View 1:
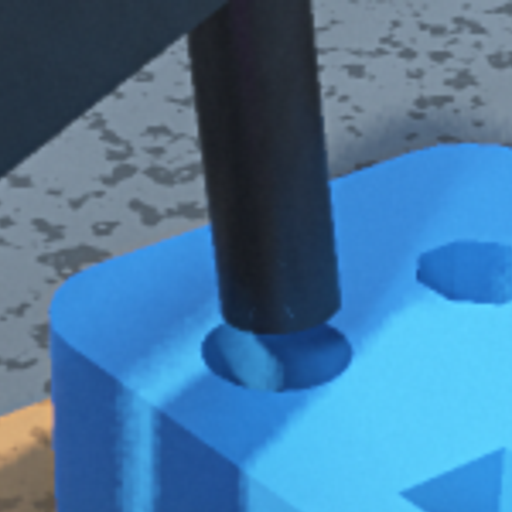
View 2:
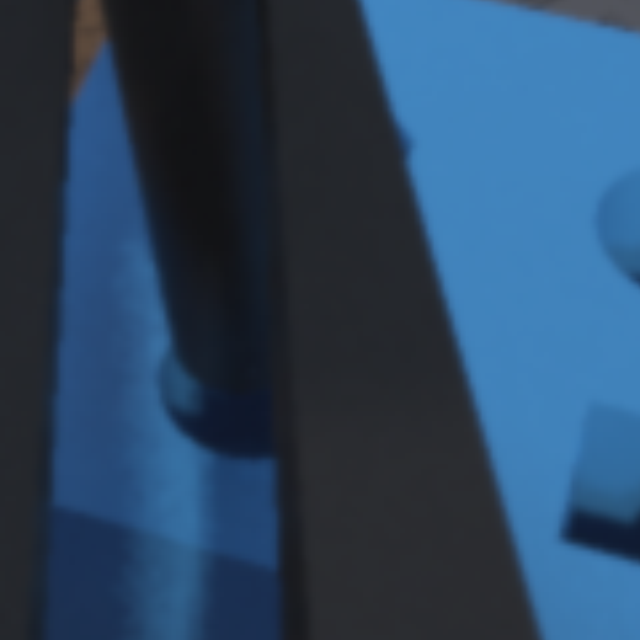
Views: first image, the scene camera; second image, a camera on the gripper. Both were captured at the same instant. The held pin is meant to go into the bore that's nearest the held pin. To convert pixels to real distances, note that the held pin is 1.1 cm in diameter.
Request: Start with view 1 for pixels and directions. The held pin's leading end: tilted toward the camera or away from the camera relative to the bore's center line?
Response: toward
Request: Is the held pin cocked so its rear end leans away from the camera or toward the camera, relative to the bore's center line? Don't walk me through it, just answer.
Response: away
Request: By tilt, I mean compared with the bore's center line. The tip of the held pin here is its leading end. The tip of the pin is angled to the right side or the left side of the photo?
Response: It is angled to the right side.
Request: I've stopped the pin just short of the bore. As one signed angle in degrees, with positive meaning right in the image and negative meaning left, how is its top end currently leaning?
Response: -7°
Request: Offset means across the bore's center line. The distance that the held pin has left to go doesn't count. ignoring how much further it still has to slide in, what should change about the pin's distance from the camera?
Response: make it closer
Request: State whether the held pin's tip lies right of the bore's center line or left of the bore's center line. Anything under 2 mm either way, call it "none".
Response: none
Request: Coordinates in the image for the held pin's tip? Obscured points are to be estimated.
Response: (281, 306)
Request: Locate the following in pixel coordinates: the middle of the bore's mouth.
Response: (276, 351)
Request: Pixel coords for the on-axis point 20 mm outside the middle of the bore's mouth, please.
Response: (280, 151)
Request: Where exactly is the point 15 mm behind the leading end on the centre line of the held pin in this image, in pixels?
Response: (263, 151)
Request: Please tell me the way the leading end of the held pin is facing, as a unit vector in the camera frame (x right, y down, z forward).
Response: [0.08, 0.80, 0.59]
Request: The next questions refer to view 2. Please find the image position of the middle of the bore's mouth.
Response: (251, 380)
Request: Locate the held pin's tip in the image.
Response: (244, 331)
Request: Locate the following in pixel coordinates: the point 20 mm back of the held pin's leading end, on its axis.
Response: (210, 143)
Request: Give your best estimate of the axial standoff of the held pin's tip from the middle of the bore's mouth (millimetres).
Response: 4
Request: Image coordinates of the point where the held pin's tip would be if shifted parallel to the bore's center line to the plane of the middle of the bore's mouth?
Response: (243, 364)
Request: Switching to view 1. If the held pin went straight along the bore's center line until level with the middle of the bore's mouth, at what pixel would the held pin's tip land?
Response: (280, 342)
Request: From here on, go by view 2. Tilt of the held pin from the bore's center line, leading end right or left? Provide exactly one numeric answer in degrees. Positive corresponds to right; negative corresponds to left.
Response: 8
